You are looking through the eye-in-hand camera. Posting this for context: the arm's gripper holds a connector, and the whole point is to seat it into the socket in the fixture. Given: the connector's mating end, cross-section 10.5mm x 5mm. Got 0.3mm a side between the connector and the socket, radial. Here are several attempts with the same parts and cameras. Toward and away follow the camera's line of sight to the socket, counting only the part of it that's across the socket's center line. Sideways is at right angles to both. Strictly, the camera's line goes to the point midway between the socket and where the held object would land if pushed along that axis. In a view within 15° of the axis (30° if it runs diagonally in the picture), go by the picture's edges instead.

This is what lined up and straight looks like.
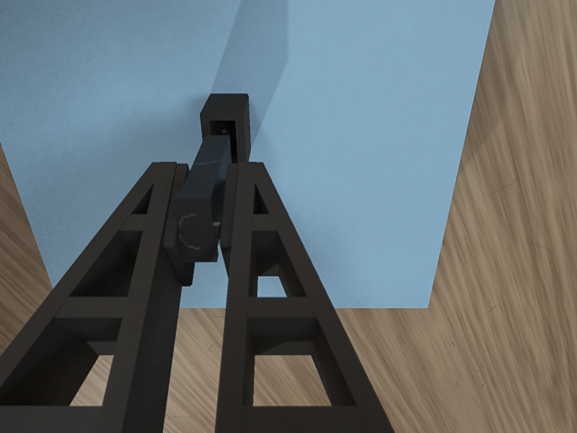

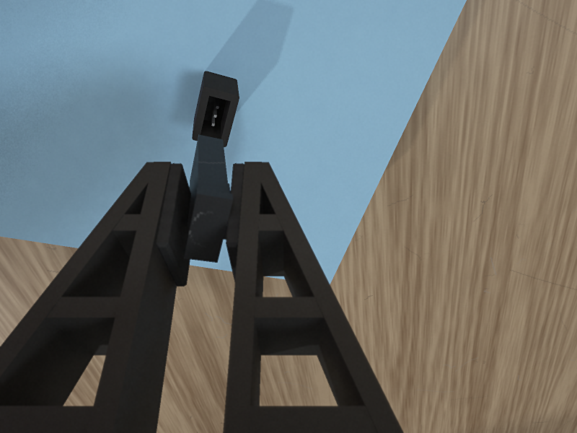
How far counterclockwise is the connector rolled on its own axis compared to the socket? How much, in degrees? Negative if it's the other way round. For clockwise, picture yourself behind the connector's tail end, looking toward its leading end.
1

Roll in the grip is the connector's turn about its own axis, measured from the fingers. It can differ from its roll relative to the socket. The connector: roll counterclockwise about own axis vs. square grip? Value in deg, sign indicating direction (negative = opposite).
-16

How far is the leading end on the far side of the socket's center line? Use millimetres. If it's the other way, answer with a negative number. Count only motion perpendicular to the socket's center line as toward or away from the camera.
-1.8

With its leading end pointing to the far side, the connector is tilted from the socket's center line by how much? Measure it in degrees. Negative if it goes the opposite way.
4

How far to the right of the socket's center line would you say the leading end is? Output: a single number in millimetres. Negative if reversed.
-1.9
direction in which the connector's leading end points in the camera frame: [-0.17, -0.50, 0.85]

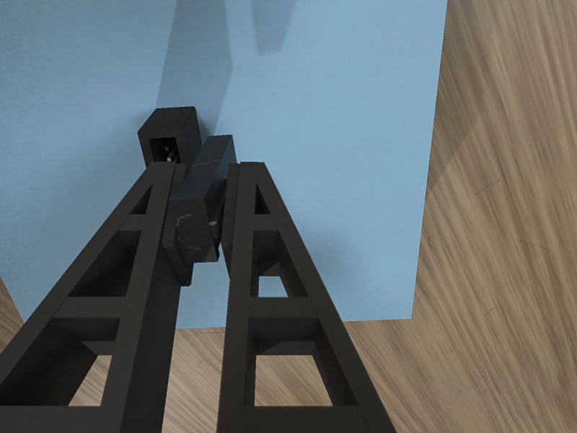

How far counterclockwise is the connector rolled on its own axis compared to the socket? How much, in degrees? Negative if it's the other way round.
2

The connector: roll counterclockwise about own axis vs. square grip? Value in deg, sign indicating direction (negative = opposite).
5

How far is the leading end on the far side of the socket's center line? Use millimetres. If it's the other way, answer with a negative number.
-6.5

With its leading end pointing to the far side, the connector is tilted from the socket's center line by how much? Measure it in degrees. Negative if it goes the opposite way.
-2

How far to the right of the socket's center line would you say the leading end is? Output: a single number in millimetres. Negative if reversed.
10.5
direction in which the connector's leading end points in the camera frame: [0.05, -0.53, 0.85]

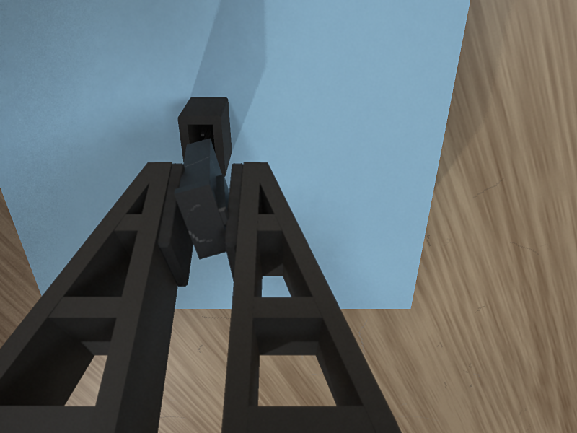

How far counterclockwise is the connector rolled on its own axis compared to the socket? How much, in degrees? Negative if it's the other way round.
13

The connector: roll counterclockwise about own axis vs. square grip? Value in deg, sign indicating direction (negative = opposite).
13

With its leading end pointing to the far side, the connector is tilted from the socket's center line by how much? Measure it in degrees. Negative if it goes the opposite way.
9

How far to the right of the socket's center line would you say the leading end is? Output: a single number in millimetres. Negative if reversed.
2.1
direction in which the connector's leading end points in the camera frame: [-0.15, -0.43, 0.89]

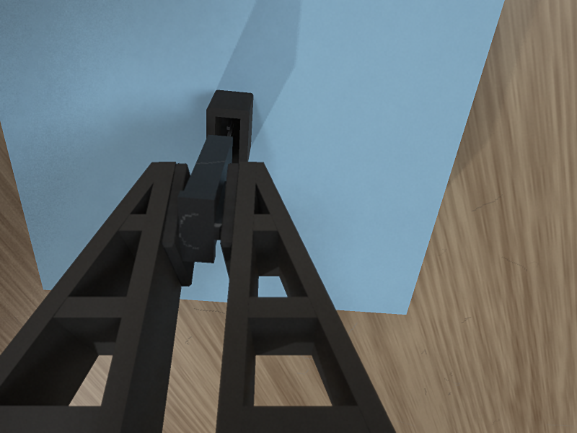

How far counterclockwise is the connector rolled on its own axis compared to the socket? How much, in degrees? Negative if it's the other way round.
0

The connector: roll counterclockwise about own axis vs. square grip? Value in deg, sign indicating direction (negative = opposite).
-5

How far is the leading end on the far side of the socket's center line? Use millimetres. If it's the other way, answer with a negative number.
-0.1

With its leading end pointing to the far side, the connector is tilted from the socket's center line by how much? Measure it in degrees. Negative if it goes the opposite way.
0

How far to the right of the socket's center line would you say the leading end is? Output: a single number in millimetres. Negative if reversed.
-0.3
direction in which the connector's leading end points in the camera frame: [0.00, -0.52, 0.85]
